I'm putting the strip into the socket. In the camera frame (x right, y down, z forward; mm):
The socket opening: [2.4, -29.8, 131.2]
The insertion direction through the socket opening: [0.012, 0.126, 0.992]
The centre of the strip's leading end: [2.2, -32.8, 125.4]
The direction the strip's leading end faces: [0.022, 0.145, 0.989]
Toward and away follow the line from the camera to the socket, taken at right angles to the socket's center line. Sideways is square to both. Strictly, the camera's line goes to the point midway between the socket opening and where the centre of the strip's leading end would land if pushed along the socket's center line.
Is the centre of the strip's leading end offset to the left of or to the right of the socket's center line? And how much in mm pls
0.1 mm left

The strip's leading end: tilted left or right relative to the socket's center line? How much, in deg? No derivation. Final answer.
0.6° right

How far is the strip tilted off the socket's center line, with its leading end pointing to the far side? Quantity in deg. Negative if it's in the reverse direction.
-1.1

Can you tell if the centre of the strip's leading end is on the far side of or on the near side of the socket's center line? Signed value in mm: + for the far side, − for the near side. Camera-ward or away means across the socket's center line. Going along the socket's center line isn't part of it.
2.3
